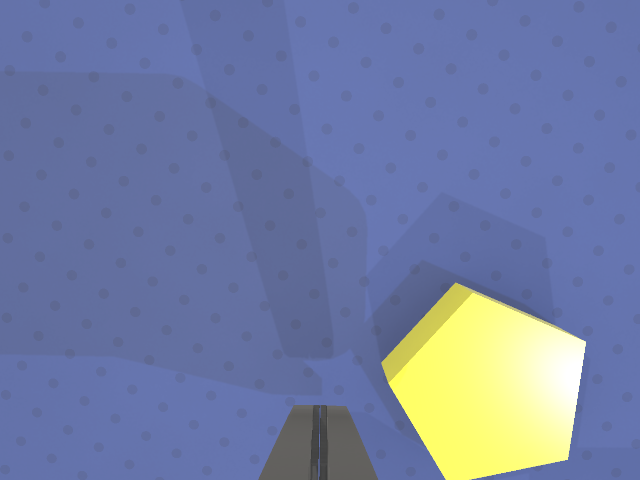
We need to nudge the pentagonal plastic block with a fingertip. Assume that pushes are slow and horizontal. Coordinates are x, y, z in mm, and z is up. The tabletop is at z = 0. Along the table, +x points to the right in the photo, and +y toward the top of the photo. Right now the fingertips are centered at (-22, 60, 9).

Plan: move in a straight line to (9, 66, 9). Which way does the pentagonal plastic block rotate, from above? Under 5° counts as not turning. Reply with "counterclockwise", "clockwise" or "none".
none
